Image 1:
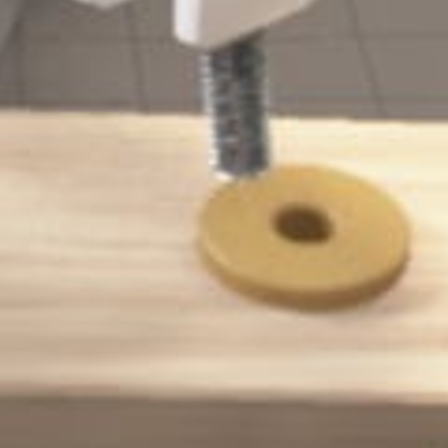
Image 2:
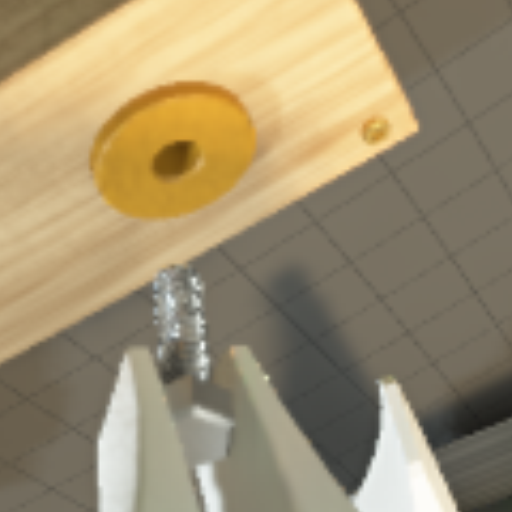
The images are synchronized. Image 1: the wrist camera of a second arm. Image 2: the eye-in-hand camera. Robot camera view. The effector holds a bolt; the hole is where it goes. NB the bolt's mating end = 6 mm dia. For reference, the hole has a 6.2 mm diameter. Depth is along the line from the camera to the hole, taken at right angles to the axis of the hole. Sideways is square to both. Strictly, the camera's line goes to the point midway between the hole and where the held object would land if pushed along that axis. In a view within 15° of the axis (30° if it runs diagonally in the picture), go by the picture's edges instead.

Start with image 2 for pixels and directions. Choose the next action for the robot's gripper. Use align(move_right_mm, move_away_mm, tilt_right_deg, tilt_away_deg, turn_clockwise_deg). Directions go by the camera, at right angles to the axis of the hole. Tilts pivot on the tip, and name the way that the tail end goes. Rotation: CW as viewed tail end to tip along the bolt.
align(5.5, -8.0, 10, 12, 0)
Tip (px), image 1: [243, 170]
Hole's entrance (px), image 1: [305, 222]
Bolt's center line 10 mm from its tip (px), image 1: [234, 65]
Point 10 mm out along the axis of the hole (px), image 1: [314, 137]
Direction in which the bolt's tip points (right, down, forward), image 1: [0.07, 0.88, 0.47]
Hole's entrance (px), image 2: [177, 161]
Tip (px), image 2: [177, 280]
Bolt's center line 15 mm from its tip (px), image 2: [185, 370]
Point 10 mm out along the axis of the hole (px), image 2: [202, 221]
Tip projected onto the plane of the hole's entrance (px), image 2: [153, 217]
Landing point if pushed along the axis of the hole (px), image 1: [236, 262]
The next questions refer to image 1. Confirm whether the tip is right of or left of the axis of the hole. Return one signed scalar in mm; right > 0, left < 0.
-6.3
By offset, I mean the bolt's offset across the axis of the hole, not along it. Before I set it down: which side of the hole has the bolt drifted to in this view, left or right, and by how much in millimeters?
Left, 6.3 millimeters
